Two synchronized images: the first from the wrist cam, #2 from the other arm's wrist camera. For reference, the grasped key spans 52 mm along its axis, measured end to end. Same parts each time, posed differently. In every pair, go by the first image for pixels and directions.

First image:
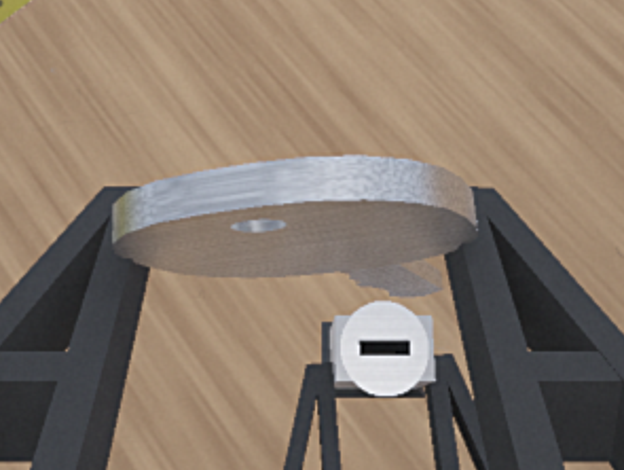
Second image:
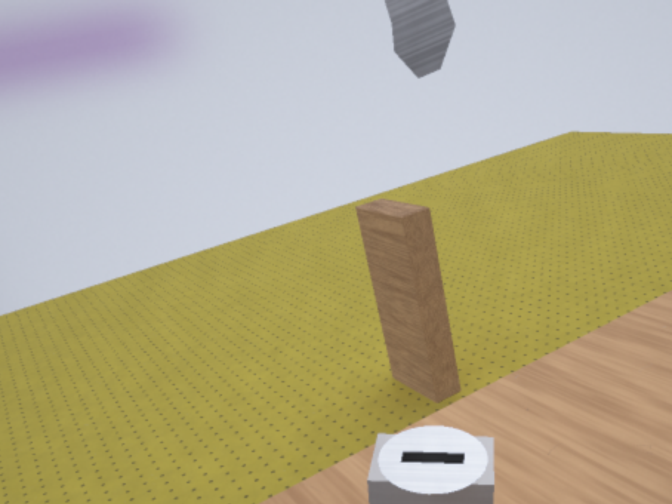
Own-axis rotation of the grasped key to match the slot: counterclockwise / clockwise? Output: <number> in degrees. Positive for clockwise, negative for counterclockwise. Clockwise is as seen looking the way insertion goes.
4
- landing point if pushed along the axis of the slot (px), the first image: (384, 325)

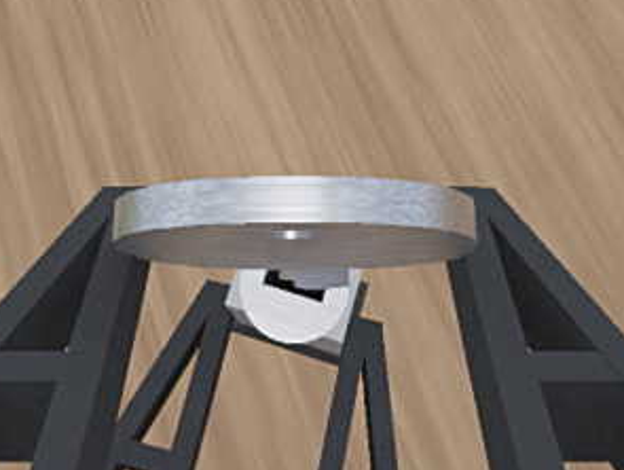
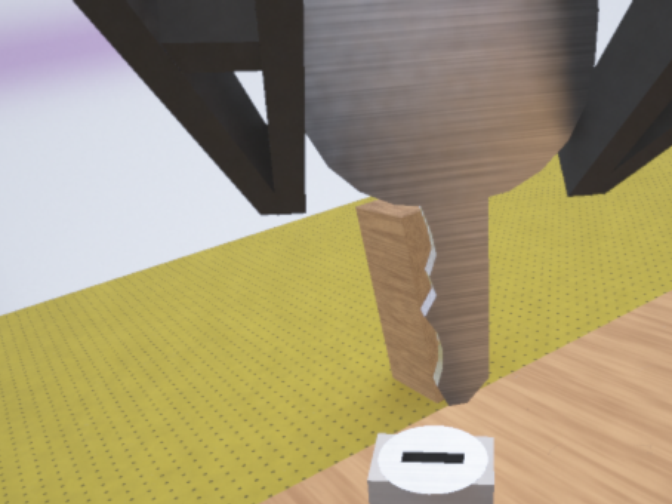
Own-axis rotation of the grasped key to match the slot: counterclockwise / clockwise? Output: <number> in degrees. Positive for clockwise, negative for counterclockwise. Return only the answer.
17
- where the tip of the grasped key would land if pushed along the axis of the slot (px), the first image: (317, 288)

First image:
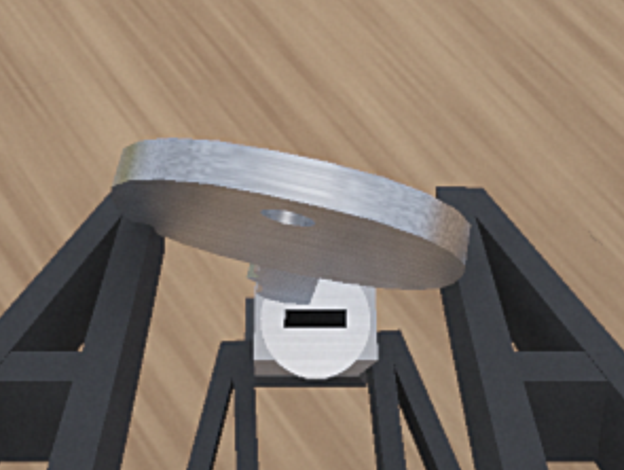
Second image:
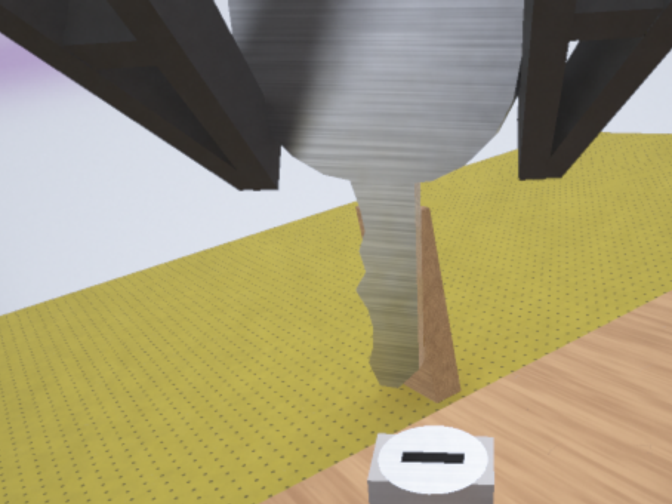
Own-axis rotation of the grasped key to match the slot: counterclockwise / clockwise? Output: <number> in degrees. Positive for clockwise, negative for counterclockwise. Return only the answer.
-12
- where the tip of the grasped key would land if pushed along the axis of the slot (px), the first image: (276, 304)
